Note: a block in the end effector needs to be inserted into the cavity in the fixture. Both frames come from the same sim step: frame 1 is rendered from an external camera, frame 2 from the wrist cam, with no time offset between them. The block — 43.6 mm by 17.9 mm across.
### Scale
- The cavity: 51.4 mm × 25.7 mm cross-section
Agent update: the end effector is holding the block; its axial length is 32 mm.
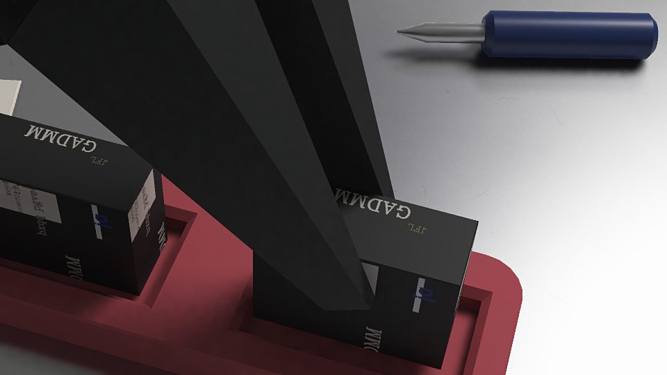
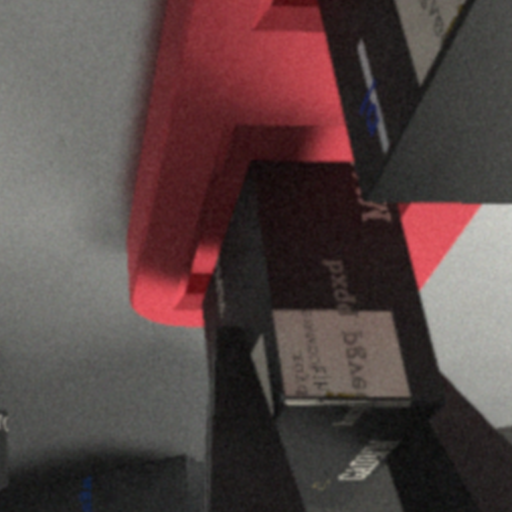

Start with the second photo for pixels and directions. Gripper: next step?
It's lined up and straight, so push it straight in.
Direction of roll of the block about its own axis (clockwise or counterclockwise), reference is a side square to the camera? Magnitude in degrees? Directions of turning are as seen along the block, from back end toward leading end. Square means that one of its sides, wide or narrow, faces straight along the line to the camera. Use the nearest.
Clockwise, 16°
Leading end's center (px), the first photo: (356, 312)
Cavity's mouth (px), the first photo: (362, 310)
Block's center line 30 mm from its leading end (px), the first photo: (366, 230)
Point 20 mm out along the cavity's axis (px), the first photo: (369, 258)
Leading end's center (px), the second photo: (282, 240)
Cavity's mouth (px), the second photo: (293, 232)
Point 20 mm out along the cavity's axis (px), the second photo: (315, 361)
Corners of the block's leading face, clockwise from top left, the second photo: (250, 159), (386, 160), (308, 304), (201, 302)
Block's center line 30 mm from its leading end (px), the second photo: (317, 447)
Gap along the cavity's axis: 1.9 mm
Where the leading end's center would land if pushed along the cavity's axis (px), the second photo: (281, 228)
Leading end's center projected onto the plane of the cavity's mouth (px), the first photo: (355, 316)
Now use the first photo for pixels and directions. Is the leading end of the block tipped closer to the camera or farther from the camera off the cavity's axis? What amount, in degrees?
0°
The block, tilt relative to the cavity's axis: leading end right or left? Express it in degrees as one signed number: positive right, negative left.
0
